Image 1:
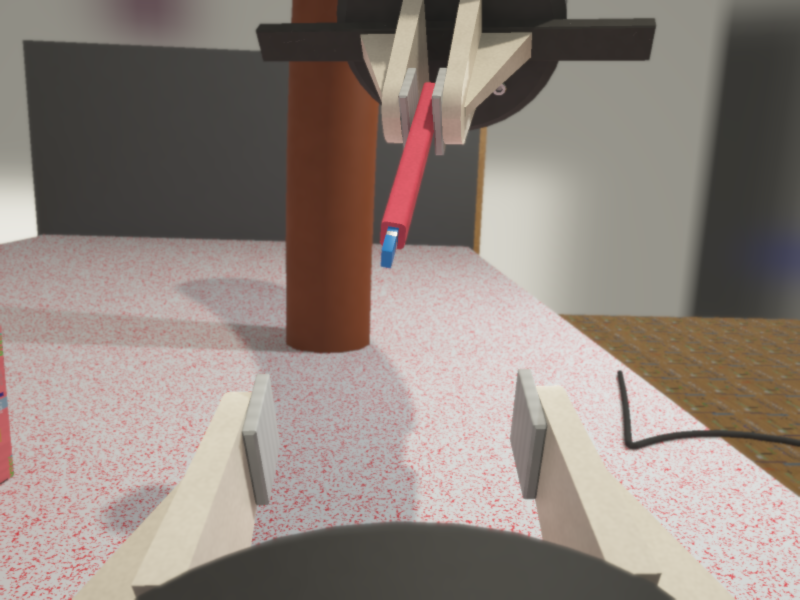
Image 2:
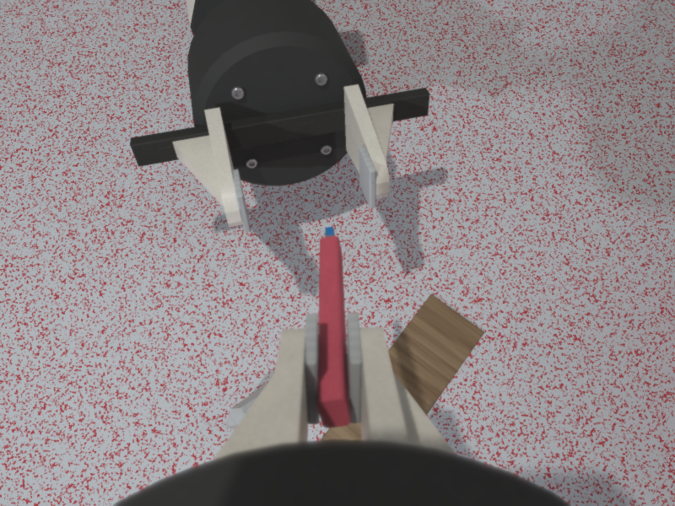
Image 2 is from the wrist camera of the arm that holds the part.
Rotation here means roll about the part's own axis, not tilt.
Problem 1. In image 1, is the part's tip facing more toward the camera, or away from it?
toward

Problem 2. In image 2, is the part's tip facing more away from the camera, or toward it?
away

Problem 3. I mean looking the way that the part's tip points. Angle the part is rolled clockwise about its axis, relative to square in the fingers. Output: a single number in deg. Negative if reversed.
-9.1
